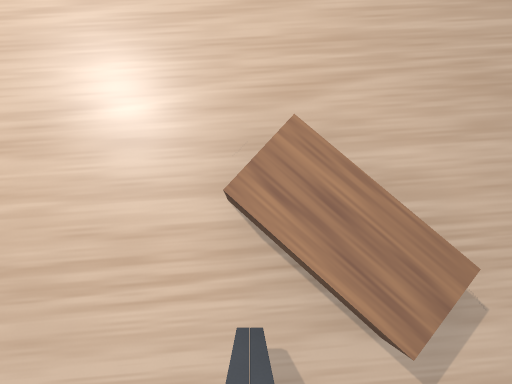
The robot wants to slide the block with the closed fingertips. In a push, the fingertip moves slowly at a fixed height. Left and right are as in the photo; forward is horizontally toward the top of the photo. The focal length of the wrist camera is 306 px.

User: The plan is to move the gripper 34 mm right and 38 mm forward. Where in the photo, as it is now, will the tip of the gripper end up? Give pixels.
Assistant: (330, 243)

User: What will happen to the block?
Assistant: It slides along with almost no turn.
